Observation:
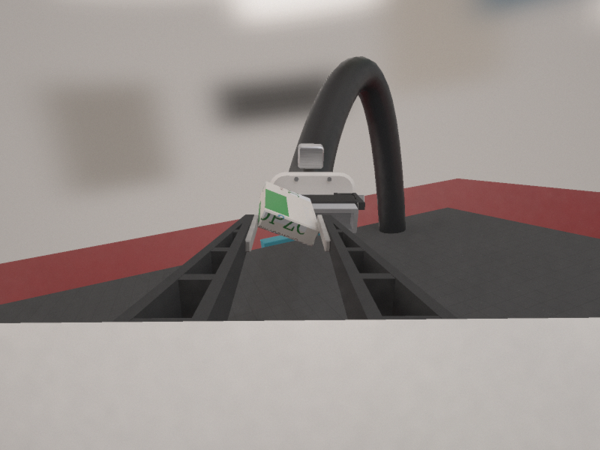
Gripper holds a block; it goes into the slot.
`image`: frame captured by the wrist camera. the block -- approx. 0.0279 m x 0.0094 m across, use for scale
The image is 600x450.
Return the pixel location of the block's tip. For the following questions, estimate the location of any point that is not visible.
(285, 196)
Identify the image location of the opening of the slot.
(329, 221)
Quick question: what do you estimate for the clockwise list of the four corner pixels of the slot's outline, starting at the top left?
(305, 212), (353, 213), (352, 229), (305, 229)
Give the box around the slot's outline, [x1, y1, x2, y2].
[305, 212, 353, 229]
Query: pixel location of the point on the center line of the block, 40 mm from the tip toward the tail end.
(288, 222)
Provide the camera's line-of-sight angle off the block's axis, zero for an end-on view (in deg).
18 deg
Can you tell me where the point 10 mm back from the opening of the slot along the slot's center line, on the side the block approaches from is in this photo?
(331, 227)
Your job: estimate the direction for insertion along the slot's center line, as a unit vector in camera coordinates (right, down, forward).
[-0.03, -0.39, 0.92]
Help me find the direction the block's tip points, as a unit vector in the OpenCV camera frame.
[-0.08, -0.39, 0.92]
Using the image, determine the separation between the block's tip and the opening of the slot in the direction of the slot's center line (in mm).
1 mm
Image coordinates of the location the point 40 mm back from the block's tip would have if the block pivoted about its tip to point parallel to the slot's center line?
(284, 222)
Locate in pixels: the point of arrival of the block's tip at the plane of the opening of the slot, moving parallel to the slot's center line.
(285, 196)
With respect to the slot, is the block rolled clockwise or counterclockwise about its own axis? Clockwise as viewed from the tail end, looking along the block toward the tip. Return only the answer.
clockwise
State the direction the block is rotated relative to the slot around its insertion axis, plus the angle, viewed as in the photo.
clockwise, 23°
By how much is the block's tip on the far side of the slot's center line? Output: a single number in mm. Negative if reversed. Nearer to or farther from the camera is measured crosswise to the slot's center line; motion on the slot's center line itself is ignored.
-20
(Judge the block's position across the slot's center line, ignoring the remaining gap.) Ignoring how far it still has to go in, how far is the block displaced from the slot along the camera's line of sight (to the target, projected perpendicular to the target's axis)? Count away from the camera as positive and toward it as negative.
-20 mm
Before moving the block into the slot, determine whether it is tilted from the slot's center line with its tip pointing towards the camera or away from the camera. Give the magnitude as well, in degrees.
0 deg
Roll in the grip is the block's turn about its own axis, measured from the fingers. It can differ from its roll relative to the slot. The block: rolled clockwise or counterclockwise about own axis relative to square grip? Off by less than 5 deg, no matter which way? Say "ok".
clockwise
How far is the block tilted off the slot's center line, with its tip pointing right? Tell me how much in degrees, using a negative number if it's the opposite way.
-3
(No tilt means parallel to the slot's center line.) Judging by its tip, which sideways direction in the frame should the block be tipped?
Right
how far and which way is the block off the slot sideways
24 mm left
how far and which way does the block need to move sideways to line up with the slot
24 mm right
